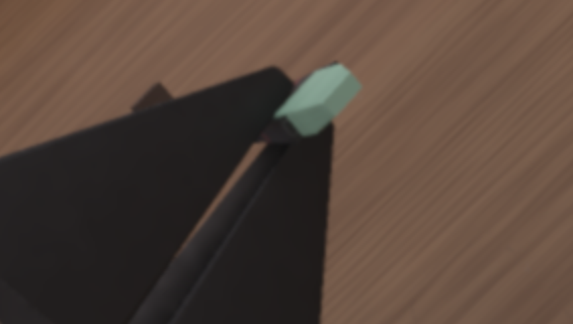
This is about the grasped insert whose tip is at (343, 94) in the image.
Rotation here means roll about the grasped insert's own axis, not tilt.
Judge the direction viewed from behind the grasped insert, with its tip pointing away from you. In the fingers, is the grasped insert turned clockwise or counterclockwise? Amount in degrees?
counterclockwise, 5°
